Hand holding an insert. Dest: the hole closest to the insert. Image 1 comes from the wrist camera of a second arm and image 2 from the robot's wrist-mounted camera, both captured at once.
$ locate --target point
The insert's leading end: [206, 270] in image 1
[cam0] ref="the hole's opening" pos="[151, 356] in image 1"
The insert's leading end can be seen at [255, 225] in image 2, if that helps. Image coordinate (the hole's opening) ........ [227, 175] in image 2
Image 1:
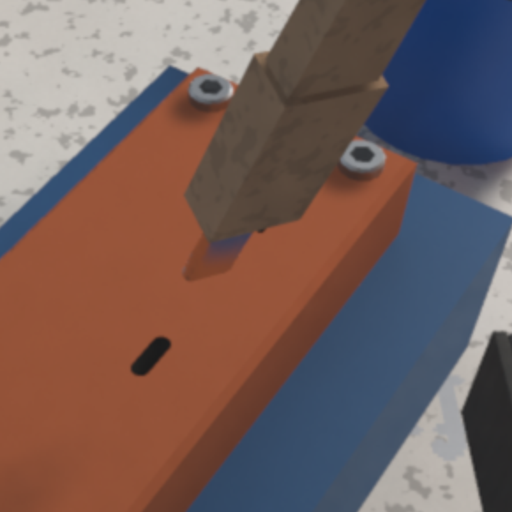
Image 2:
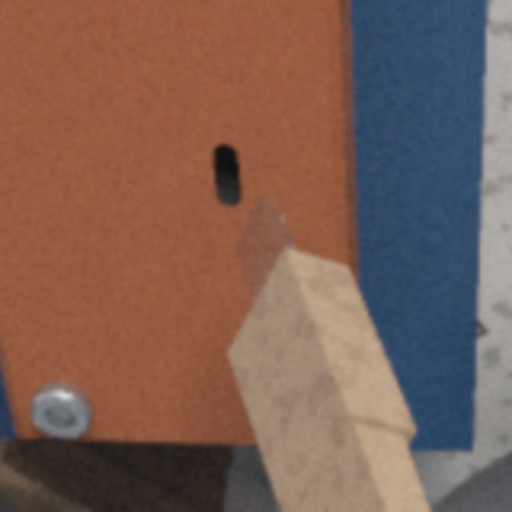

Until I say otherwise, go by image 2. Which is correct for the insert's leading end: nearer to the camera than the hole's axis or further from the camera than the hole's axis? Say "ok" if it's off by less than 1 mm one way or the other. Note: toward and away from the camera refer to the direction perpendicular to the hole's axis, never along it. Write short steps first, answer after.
Image 2: tip at [255, 225], hole at [227, 175]
Image 1: tip at [206, 270], hole at [151, 356]
Let g be the gap along the axis, d the offset away from image 2's camera, and s the offset to the right in image 2
s ≈ 2.9 mm
In image 2 it looks 3.3 mm out along the axis: 0.59 g + 0.81 d - 0.01 s = 3.3
In image 1 it looks 8.9 mm out along the axis: 0.62 g - 0.56 d - 0.55 s = 8.9
Solving: g = 12.4 mm, d = -5.0 mm
Answer: Nearer
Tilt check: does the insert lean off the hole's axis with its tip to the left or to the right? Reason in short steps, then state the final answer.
Tip at [255, 225]
30 mm back along its center line: [348, 472]
If it were straight, that would be at [219, 486]
The difference has a component of 124.5 px to the right
At about 14.21 px/mm, that's 124.5 / 14.21 = 8.8 mm
Its rear end leans asin(8.8 / 30) = 17° that way, so its tip points to the left
Answer: Left
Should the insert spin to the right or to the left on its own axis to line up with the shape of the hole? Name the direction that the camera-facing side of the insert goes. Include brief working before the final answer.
Across its tip, its midline runs from [246, 222] to [264, 227]
Matched to the hole, that would run from [245, 226] to [265, 223]
So it's rolled about 29° to the right
Answer: Left
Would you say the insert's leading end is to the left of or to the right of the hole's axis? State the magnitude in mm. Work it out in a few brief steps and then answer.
Tip at [255, 225], hole at [227, 175]
Gap along the axis ≈ 12.5 mm
Pushed straight in, it lands at [268, 134]
Its miss has a component of 34.4 px to the right
Scale that way ≈ 11.9 px/mm
Offset = 34.4 / 11.9 = 2.9 mm
Answer: Right, 2.9 mm
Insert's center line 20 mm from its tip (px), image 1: [275, 150]
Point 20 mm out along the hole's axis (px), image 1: [153, 228]
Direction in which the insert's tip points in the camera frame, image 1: [-0.27, 0.42, 0.87]
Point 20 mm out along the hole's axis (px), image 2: [203, 326]
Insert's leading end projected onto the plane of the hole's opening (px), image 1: [200, 346]
